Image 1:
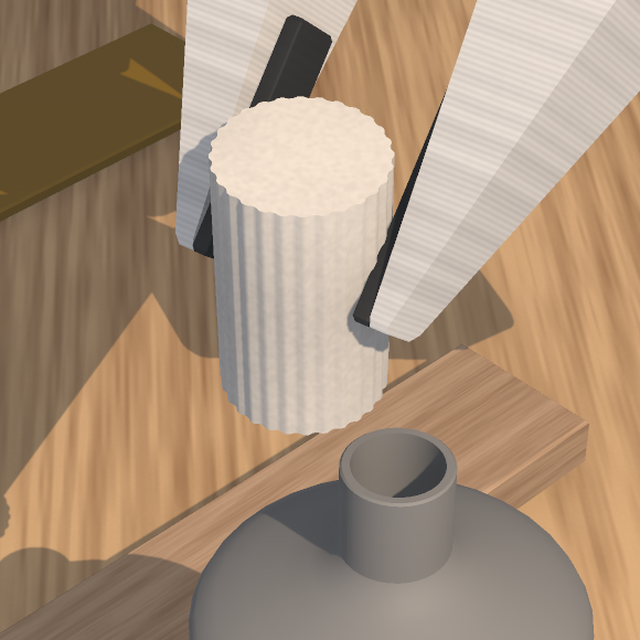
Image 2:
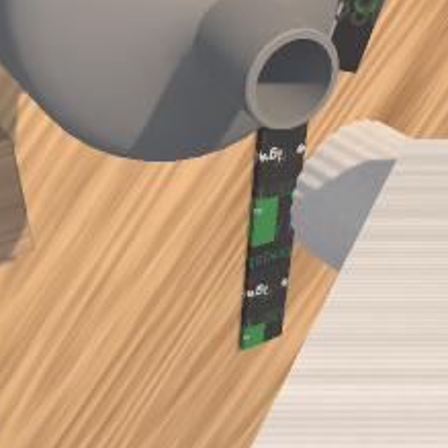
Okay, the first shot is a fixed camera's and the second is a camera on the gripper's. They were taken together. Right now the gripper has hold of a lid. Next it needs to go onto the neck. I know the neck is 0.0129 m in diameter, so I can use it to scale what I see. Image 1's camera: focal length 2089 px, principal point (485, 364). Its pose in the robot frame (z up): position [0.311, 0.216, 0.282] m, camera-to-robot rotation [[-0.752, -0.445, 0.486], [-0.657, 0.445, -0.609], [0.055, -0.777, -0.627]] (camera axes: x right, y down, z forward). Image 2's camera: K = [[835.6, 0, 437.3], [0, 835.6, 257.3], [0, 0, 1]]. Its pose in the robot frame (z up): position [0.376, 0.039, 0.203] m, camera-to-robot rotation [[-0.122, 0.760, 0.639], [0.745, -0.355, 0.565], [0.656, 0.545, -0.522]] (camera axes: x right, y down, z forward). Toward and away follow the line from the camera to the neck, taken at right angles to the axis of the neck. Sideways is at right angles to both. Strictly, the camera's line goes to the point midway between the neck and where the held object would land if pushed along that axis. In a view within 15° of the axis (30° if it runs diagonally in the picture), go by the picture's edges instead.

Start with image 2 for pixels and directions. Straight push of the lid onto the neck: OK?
Not yet. Tilt the lid's back end 7° toward the bottom of the picture, pivoting on its leading end. Move the lid 6.0 mm toward the top of the picture and 10.4 mm nearer to the camera. Then slide it straight on.
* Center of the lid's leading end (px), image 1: (304, 372)
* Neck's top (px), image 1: (398, 464)
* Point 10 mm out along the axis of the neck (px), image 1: (401, 394)
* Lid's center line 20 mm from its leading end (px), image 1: (302, 237)
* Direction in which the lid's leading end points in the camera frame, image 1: [-0.05, 0.69, 0.72]
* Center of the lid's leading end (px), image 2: (348, 189)
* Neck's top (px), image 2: (295, 81)
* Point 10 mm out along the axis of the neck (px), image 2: (346, 121)
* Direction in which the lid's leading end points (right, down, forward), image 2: [-0.73, -0.44, 0.52]
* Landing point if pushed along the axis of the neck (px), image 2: (311, 158)
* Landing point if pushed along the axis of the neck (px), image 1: (304, 427)
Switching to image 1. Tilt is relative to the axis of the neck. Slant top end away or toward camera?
away
